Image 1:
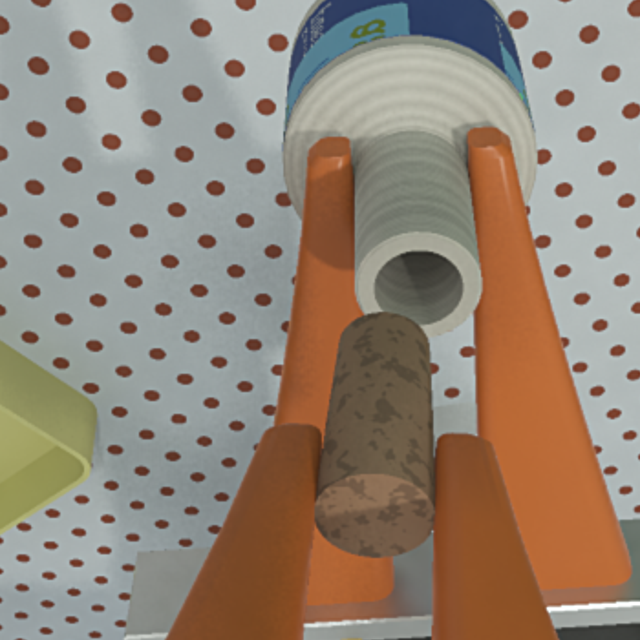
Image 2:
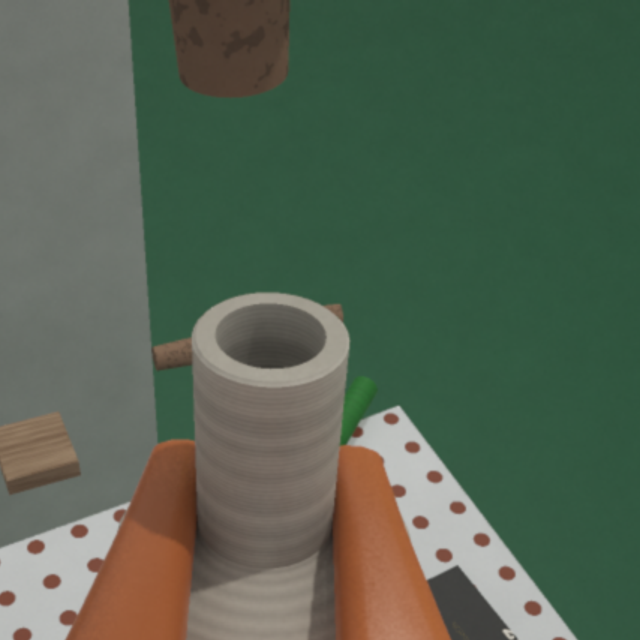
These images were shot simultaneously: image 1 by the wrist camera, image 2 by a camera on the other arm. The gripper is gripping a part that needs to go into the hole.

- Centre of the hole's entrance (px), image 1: (418,288)
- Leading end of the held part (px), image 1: (384,348)
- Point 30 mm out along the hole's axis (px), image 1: (428,435)
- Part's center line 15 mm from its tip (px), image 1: (379,437)
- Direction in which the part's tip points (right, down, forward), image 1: [0.00, -0.72, 0.70]
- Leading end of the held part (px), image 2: (233,71)
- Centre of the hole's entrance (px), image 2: (270,335)
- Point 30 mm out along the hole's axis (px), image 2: (280,46)
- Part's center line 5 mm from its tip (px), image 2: (230,18)
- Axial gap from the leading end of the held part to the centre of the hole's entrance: 24.1 mm
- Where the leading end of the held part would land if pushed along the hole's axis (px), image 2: (233,289)
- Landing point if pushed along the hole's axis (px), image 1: (380,235)
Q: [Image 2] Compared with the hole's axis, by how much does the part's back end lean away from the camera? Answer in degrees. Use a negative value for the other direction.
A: -2
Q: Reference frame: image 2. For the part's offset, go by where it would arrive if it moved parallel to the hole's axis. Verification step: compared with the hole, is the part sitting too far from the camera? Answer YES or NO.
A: YES
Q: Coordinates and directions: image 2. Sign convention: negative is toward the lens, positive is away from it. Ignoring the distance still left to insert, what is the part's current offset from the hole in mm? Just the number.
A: 8.5
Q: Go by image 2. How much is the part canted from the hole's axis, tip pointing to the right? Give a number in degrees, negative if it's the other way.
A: 3
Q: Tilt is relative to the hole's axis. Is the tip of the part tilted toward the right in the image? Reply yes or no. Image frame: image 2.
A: yes
